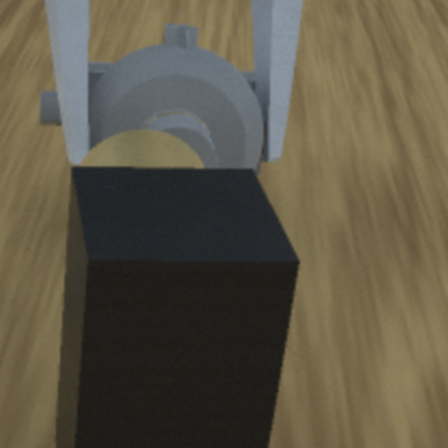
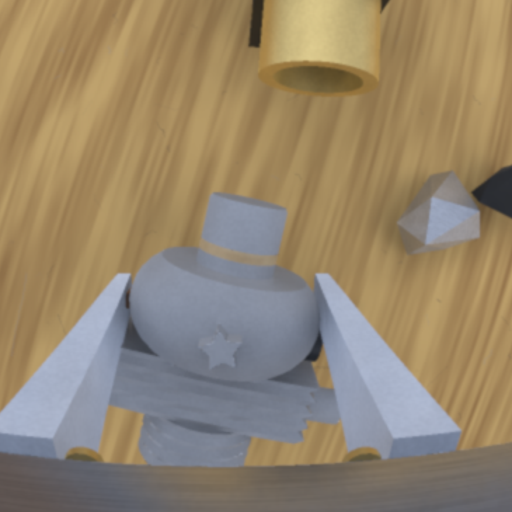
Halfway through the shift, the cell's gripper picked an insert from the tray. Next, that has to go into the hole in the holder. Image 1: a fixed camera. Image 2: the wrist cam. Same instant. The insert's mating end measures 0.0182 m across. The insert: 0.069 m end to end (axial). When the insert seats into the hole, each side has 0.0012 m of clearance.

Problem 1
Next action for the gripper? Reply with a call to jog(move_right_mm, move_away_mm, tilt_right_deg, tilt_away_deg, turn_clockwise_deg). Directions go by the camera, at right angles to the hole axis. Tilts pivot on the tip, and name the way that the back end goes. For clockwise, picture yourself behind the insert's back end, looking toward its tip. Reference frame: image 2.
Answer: jog(13.3, -5.7, 8, -8, 0)
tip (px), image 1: [177, 164]
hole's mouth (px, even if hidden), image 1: [139, 192]
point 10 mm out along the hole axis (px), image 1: [133, 170]
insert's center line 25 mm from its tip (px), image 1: [172, 135]
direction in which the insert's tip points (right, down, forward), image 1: [0.03, 0.30, -0.95]
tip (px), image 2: [249, 200]
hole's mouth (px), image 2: [318, 80]
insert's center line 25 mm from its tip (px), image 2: [226, 303]
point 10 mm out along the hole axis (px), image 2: [315, 123]
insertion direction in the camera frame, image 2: [0.10, -0.99, 0.07]
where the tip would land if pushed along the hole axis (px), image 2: [260, 82]
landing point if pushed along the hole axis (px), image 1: [199, 223]
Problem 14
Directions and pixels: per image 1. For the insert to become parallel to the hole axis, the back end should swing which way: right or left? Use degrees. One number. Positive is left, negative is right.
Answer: 3
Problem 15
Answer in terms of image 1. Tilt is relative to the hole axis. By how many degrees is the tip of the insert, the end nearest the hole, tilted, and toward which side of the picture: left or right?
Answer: 3° to the left
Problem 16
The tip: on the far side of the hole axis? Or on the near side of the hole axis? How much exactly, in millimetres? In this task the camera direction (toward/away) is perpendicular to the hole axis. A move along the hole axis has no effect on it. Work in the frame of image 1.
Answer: 11.1 mm to the far side
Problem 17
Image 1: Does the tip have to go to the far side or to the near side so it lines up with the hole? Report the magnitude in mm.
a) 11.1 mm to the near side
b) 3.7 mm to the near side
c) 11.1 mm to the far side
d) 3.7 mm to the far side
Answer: a
